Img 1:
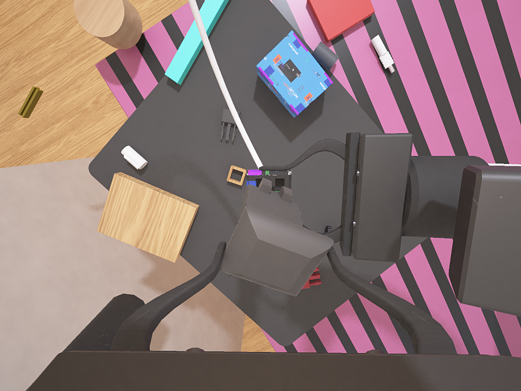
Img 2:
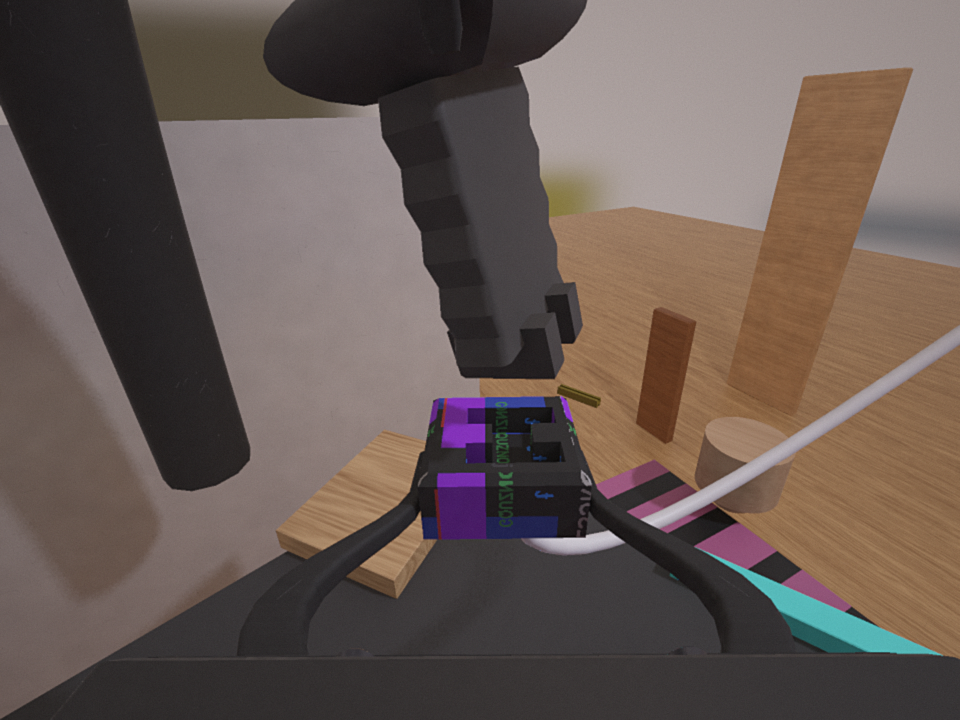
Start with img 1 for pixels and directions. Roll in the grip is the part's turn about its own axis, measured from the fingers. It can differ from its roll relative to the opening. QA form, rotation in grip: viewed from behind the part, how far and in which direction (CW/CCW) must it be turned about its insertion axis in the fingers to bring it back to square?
25° CCW

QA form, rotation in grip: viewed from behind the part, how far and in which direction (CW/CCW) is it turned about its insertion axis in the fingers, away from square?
25° CW

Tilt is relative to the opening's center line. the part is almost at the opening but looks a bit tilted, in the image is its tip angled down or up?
its tip is angled up.

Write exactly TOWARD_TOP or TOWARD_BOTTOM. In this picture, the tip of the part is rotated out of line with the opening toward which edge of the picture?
TOWARD_TOP

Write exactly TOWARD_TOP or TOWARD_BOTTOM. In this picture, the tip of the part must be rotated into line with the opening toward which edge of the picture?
TOWARD_BOTTOM

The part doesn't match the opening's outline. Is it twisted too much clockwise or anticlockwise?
clockwise

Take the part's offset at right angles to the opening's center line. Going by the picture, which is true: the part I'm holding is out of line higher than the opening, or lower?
higher

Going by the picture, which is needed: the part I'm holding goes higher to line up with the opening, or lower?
lower
